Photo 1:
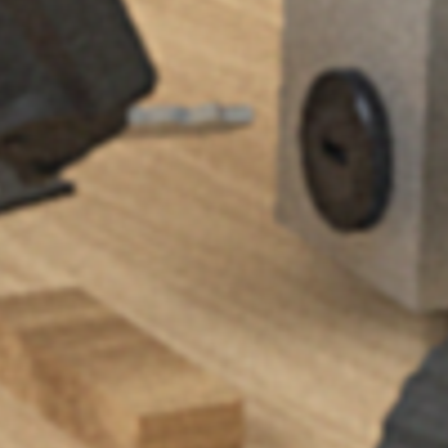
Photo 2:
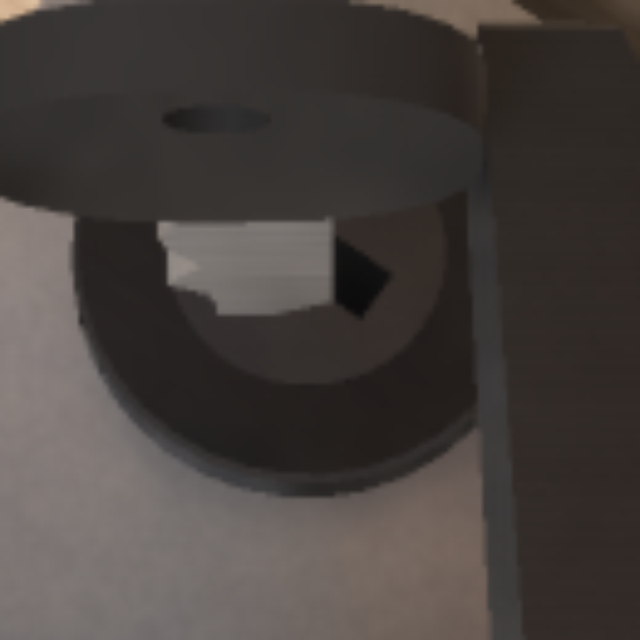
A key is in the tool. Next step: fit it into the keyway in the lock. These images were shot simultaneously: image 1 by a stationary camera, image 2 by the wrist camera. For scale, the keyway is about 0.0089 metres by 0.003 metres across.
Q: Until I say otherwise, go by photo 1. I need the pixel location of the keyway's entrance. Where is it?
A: (334,151)
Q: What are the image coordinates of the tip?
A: (249,115)
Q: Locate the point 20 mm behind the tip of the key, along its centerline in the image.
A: (124,122)
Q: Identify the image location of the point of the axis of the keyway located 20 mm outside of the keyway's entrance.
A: (211,165)
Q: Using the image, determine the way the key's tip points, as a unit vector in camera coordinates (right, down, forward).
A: [0.87, 0.01, 0.49]
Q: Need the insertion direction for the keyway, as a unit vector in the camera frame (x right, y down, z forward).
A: [0.88, -0.03, 0.48]
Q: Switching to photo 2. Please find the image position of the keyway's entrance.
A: (306,249)
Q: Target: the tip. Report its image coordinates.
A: (244,289)
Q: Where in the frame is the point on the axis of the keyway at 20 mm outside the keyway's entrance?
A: (314,133)
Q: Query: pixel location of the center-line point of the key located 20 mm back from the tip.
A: (231,185)
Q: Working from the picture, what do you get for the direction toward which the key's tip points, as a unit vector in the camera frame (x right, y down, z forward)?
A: [0.03, 0.30, 0.95]
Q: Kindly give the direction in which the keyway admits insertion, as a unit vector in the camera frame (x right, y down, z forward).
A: [0.00, 0.34, 0.94]
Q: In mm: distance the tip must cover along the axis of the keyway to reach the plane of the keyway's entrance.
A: 13.7 mm
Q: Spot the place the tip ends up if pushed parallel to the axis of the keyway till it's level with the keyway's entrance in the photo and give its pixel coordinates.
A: (244,358)
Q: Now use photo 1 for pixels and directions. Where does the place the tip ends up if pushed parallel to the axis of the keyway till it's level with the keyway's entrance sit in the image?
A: (333,107)
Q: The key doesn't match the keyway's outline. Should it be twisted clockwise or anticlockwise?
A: clockwise
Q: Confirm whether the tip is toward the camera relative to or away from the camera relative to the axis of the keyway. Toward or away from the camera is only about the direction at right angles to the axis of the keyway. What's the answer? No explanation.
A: Toward
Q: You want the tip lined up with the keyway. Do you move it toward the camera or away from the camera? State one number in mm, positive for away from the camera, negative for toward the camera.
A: 1.3
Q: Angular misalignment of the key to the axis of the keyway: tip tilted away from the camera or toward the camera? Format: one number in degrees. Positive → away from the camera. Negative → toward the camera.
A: 1
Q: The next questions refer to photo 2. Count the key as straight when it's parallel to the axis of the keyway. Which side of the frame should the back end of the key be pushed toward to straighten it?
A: Right
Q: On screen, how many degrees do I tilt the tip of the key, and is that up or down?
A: 2°, down
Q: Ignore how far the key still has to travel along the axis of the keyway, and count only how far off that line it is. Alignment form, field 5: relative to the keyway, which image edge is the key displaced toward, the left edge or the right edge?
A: Left edge
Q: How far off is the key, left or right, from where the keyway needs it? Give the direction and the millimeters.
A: 3.2 mm left
